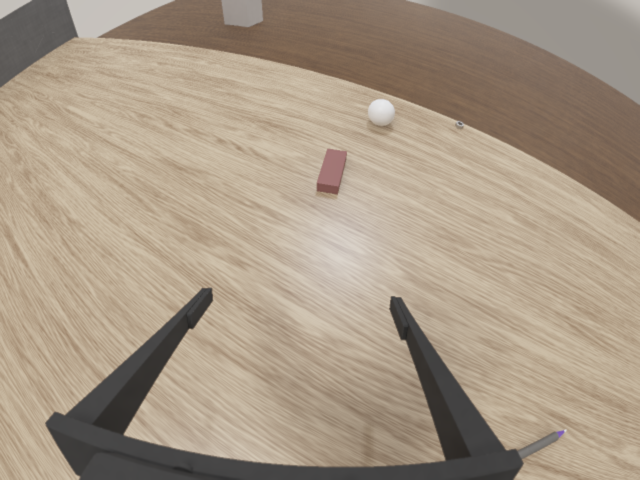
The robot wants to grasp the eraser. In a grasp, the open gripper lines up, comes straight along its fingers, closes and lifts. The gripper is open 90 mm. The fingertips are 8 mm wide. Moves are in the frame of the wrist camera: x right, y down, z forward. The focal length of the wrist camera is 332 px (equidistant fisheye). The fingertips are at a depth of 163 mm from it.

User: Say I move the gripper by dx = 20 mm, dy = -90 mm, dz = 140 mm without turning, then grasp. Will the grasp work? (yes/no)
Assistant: yes

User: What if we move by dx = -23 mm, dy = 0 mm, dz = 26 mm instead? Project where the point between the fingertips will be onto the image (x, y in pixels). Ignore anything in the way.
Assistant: (263, 291)

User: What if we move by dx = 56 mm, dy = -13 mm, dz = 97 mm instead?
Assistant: (377, 260)

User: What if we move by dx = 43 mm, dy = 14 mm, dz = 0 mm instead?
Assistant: (385, 324)

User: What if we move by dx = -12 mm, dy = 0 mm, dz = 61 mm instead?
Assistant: (288, 283)

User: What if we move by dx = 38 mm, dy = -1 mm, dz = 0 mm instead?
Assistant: (376, 297)

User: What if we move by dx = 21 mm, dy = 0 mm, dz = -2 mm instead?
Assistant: (341, 300)

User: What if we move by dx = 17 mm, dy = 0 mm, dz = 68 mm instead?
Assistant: (330, 282)

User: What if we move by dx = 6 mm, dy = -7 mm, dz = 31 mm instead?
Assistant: (313, 278)
